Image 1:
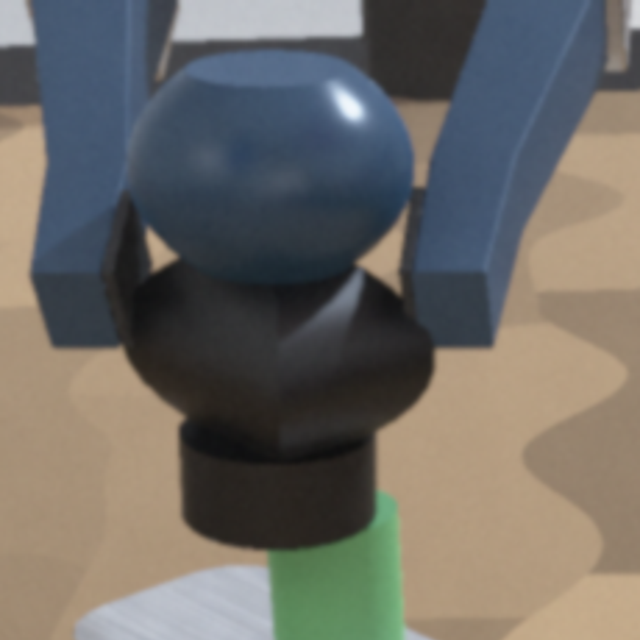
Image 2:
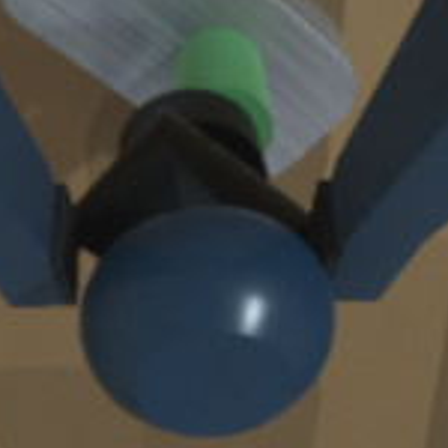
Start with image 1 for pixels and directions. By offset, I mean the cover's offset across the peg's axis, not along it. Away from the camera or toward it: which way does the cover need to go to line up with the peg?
away

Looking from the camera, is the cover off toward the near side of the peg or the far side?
Near side

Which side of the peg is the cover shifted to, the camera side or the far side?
The camera side, 2.1 mm.

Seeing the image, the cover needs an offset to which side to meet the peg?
The right

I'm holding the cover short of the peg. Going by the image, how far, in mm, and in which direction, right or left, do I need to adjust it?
6.7 mm, right

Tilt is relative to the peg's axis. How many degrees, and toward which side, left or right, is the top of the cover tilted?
3 degrees, right
